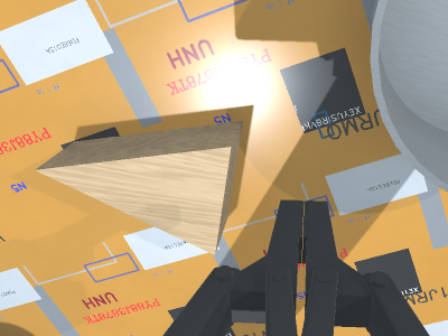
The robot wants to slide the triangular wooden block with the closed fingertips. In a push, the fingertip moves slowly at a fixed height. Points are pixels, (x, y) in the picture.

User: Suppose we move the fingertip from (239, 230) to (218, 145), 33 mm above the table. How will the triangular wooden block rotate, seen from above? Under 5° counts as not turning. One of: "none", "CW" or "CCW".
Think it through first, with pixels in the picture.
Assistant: In the picture, it goes mostly up.
The center of mass is at (172, 176). Projected to the push's height, it's at (164, 188).
The push's line passes right of the center of mass.
Pushing up, right of the center of mass, turns it counterclockwise.
Answer: CCW
